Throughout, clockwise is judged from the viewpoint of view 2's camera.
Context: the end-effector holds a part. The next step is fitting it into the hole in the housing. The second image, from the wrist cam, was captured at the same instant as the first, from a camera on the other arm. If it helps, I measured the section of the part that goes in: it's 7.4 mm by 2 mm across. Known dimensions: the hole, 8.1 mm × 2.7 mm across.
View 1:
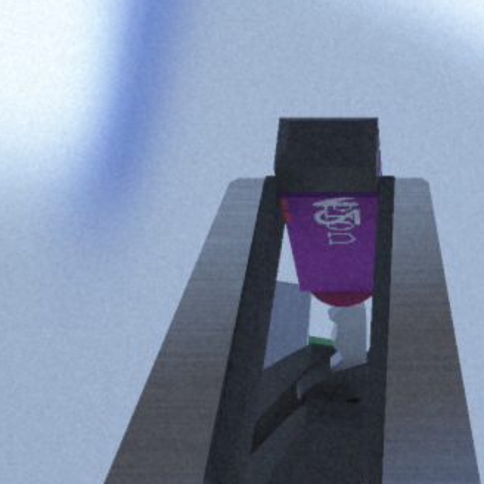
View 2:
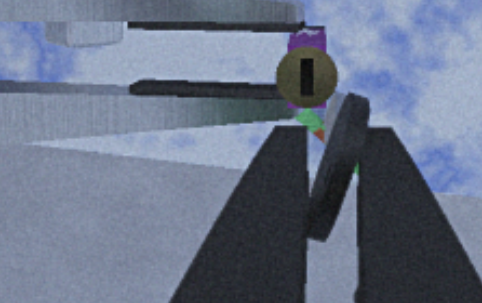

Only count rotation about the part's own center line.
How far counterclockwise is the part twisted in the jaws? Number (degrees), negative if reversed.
-19

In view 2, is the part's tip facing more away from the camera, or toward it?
away
